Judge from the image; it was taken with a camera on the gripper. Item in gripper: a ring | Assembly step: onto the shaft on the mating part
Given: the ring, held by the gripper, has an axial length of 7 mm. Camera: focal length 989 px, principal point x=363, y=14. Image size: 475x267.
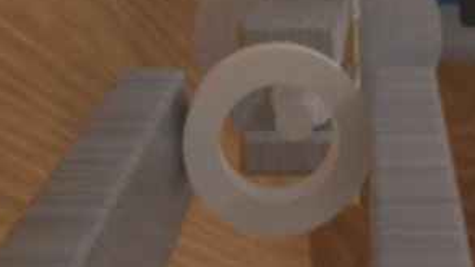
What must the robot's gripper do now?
Tilt the ring's back end 9° left, pivoting on its leading end. Move the ring 5.4 mm down in the image. Then guide it straight on.
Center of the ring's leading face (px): x=276, y=131
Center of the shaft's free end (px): x=294, y=122
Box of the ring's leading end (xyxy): [185, 42, 365, 219]
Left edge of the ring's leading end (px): x=184, y=134
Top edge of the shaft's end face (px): x=294, y=103
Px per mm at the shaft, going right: 5.7
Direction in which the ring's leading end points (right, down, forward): [-0.15, -0.10, 0.98]
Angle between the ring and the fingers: 14°
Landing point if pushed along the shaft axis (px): x=293, y=92
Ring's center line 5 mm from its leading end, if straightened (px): x=272, y=139
